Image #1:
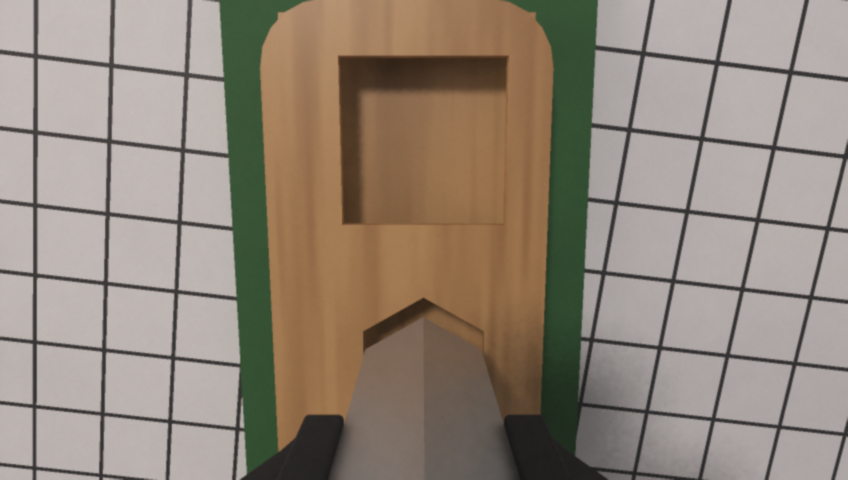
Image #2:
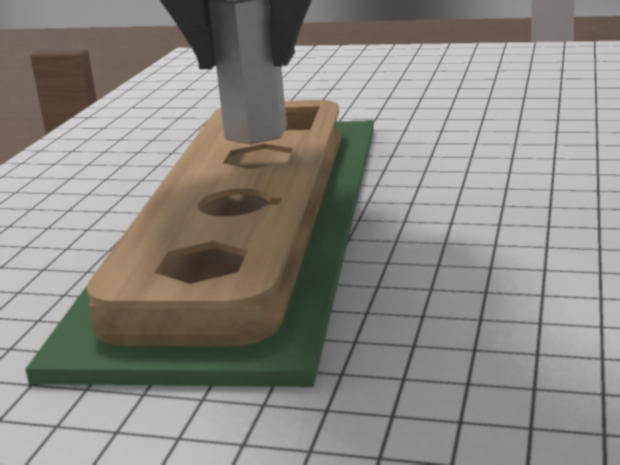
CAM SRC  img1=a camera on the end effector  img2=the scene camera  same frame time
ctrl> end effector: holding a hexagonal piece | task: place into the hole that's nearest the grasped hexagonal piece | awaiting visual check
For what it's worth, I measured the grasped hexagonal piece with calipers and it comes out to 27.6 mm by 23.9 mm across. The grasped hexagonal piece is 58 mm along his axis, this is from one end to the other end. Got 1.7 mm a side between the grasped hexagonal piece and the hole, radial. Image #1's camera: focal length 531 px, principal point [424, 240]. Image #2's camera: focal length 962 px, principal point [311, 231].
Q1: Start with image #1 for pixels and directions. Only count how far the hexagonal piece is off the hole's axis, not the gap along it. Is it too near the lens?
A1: Yes
